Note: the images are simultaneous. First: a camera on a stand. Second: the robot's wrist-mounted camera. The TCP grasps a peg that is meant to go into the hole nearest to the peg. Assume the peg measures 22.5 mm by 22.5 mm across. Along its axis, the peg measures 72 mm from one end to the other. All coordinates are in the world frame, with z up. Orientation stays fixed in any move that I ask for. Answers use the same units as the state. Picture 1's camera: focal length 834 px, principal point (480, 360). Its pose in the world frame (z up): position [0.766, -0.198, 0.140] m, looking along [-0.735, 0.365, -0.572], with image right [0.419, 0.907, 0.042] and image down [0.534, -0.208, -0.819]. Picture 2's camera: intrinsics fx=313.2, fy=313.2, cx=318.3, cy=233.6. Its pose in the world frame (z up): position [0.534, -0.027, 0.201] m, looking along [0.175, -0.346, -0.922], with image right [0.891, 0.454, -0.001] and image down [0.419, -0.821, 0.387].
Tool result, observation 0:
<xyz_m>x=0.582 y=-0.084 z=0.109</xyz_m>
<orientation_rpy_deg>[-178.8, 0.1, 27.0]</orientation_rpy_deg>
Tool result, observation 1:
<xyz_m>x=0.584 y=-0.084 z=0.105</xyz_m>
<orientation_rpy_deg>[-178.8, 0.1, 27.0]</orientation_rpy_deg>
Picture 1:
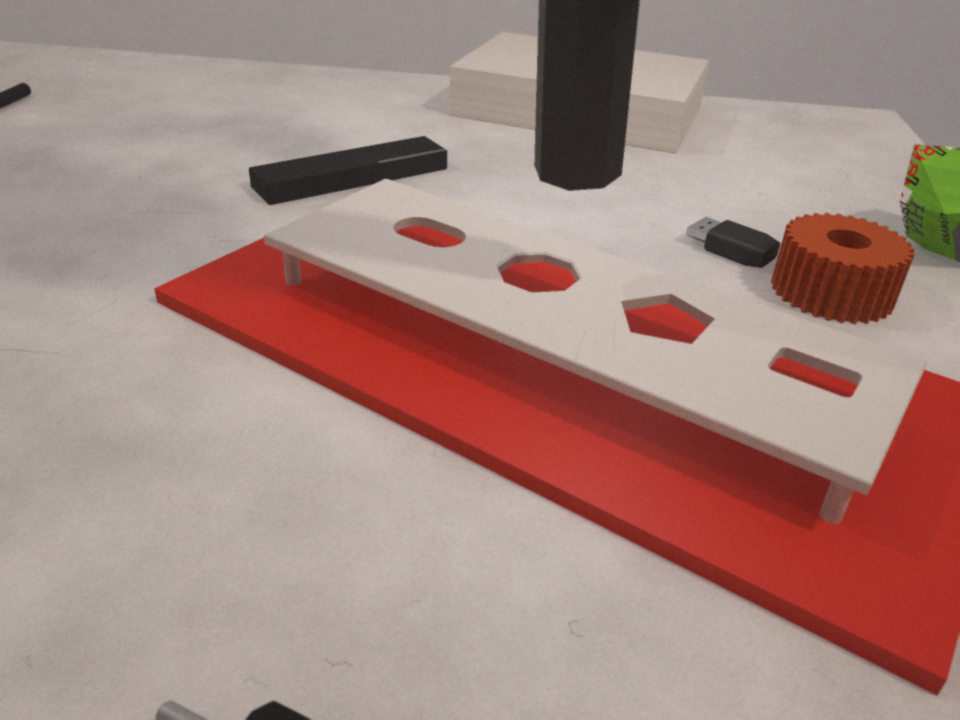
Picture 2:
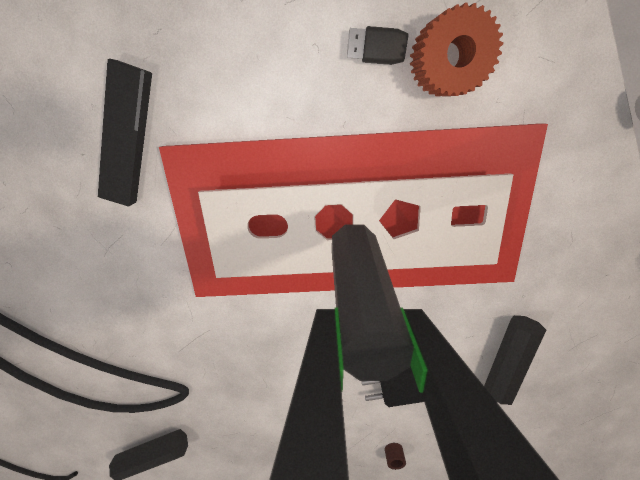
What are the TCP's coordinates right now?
x=0.584 y=-0.084 z=0.105
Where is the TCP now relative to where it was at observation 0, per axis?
x=0.002 y=0.000 z=-0.004
